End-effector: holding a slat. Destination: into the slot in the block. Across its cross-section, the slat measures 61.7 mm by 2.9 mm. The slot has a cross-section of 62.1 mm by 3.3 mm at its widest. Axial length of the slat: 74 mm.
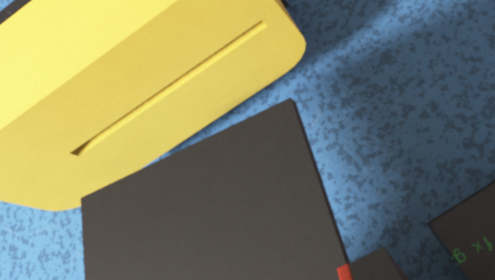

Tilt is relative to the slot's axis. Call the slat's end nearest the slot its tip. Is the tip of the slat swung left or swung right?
It's swung right.
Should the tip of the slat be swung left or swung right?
It should be swung left.
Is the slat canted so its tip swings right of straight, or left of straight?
Right
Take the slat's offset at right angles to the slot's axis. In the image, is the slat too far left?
Yes
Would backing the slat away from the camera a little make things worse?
Yes
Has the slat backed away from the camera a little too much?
Yes
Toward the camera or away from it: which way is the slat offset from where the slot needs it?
Away
